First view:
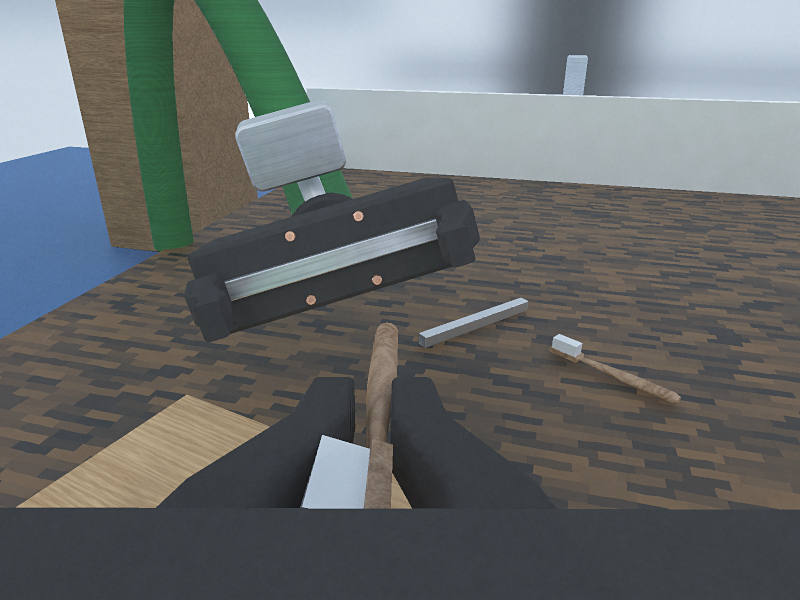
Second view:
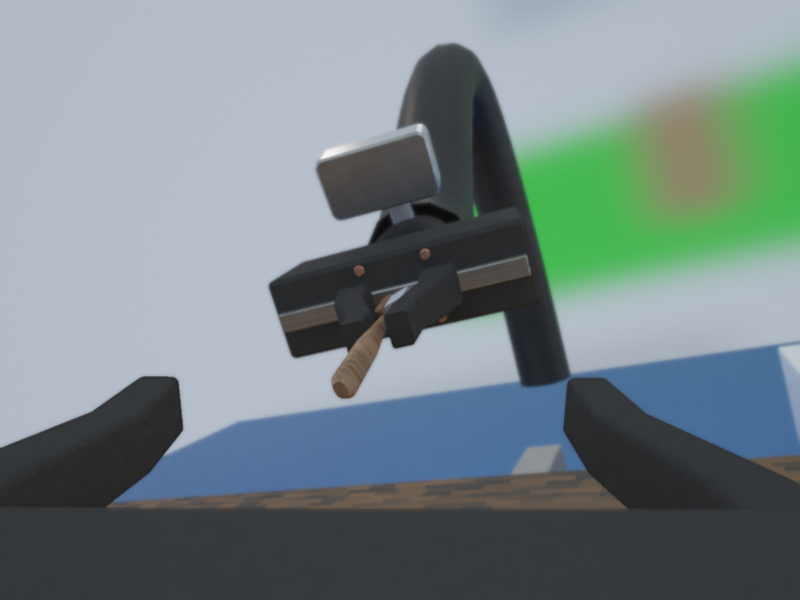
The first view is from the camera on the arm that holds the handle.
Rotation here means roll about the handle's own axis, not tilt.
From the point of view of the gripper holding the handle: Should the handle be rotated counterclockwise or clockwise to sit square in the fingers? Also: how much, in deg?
counterclockwise, 18°
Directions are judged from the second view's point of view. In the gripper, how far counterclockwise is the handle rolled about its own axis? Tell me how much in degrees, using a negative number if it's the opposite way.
18
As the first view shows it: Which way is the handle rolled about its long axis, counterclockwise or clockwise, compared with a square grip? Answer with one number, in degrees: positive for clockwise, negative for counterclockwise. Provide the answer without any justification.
18
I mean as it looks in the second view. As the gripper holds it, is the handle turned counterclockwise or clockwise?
counterclockwise
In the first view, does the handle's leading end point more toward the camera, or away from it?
away
